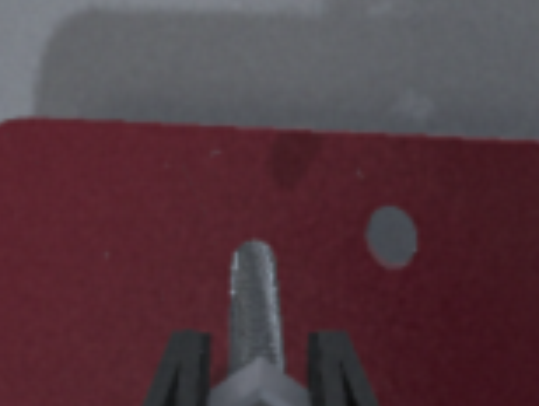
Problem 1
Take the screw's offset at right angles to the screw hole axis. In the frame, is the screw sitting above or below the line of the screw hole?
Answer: Below

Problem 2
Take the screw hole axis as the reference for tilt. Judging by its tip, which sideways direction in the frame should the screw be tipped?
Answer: Right

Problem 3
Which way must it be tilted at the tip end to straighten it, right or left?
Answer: right

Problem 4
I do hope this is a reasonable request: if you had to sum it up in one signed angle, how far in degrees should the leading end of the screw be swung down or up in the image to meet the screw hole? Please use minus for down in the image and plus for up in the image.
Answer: -9°

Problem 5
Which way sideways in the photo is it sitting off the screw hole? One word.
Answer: left

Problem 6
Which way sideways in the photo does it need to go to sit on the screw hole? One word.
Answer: right

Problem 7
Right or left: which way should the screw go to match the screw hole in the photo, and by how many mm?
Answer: Right, 17.0 mm
